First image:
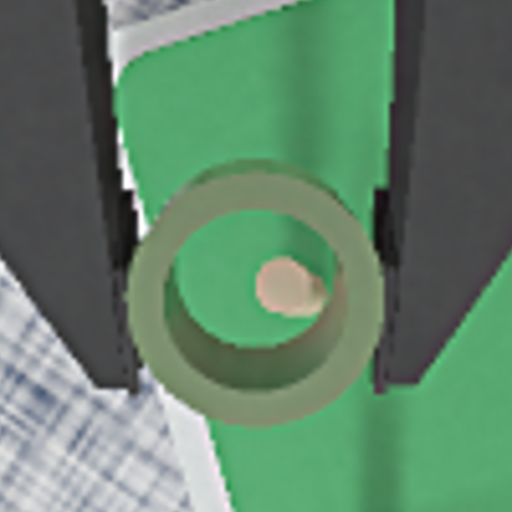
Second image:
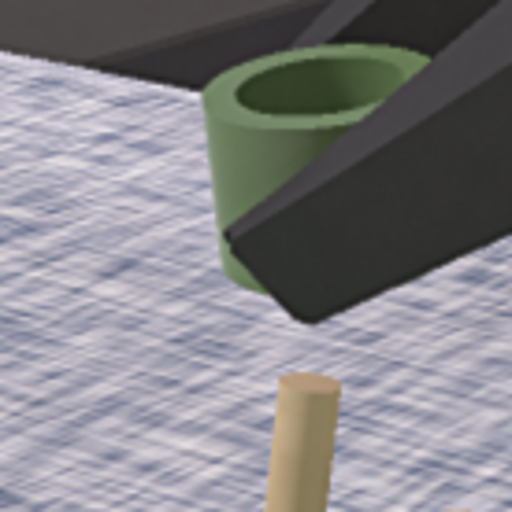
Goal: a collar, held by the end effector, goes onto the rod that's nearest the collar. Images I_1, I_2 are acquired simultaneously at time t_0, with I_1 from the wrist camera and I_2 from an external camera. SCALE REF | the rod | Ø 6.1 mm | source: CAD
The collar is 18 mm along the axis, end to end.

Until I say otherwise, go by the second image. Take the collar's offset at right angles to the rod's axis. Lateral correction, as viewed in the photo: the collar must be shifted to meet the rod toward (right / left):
Left

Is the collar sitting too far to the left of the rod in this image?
No

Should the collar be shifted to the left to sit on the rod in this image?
Yes

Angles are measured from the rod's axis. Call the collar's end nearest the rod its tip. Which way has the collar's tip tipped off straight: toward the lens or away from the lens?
Away from the lens, by 8°.

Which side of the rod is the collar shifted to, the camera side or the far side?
The far side, 1.7 mm.

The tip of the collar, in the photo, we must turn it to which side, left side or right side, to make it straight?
left
